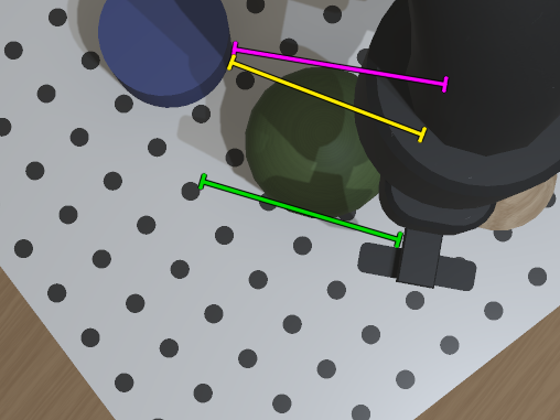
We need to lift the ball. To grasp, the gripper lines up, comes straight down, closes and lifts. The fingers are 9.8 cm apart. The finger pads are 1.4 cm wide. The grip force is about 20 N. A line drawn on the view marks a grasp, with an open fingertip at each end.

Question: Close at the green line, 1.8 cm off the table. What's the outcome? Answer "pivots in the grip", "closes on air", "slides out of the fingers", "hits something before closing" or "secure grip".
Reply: slides out of the fingers
